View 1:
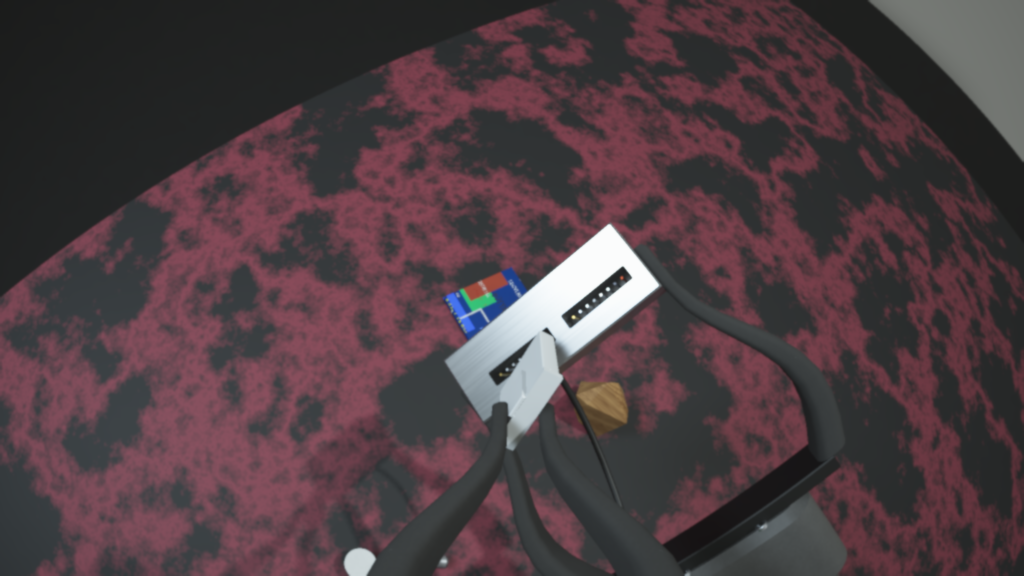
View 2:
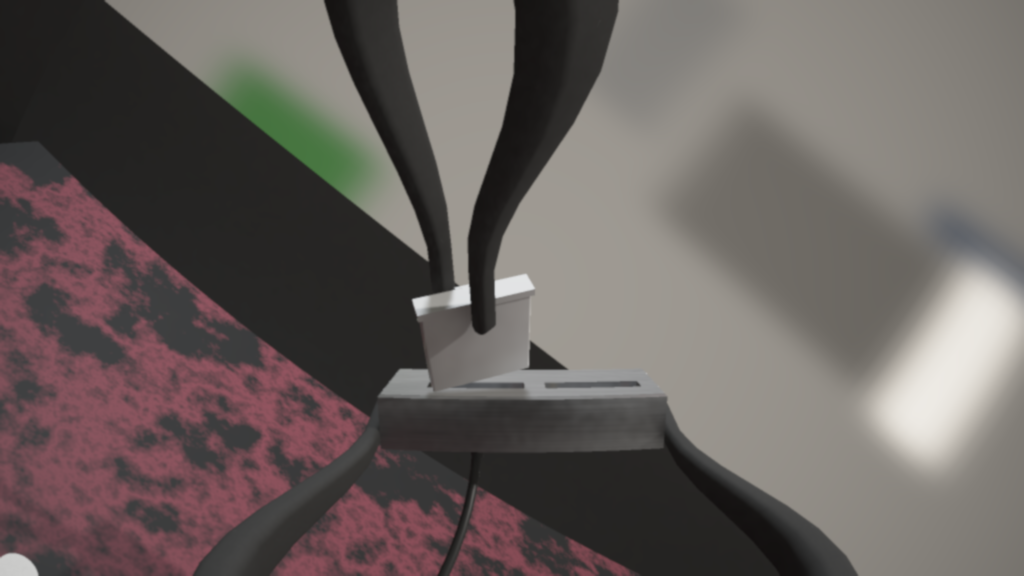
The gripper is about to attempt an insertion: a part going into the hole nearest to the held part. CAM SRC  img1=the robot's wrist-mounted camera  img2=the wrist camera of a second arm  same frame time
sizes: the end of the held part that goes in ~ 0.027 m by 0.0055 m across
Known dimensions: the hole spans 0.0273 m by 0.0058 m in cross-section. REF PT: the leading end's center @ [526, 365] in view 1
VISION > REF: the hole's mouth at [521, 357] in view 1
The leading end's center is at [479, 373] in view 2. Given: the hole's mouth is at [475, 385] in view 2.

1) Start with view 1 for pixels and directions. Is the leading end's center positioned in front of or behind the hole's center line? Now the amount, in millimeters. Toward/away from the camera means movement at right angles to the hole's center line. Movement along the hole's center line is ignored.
In front, 3.5 mm
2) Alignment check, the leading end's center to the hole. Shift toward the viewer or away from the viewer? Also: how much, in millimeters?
Away, 3.5 mm
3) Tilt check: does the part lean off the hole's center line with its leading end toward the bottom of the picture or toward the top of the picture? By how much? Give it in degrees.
Up, 28°
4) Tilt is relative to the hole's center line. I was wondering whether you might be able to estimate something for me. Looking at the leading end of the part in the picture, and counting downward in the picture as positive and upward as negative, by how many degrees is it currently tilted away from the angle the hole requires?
-28°
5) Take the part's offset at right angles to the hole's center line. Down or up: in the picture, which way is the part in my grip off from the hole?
down
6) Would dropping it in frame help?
No
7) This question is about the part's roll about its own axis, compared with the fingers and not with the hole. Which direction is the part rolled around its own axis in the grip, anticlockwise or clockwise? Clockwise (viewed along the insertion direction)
Clockwise
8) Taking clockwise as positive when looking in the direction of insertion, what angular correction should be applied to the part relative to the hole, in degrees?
19°
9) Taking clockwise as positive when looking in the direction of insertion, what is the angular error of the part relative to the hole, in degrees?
-19°
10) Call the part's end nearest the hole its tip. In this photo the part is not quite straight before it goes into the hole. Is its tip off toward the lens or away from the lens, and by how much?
Away from the lens, 21°
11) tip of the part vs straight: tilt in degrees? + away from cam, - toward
+21°
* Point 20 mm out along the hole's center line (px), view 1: [498, 357]
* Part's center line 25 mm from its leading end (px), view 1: [527, 405]
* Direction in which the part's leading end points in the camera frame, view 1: [0.01, -0.34, 0.94]
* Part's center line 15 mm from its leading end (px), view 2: [476, 334]
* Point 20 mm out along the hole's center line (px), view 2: [475, 315]
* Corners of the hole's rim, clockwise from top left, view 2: [429, 381], [524, 382], [524, 388], [426, 387]
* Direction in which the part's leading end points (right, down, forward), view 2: [0.00, 0.76, 0.65]
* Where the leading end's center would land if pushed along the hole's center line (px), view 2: [479, 389]
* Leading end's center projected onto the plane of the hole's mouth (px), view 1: [531, 365]
